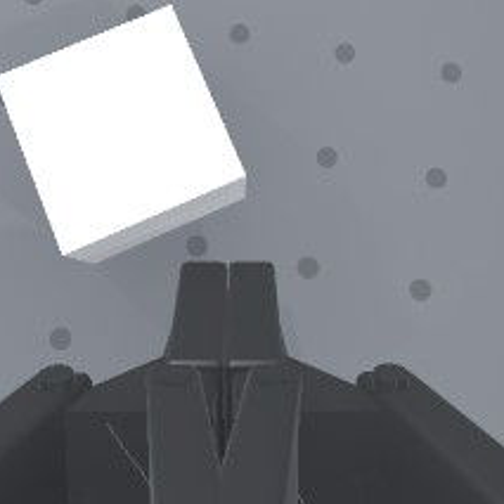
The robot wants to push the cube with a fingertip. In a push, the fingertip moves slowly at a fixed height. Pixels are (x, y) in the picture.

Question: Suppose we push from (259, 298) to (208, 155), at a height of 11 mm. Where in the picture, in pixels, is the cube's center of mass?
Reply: (130, 142)

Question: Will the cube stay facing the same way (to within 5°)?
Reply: No.
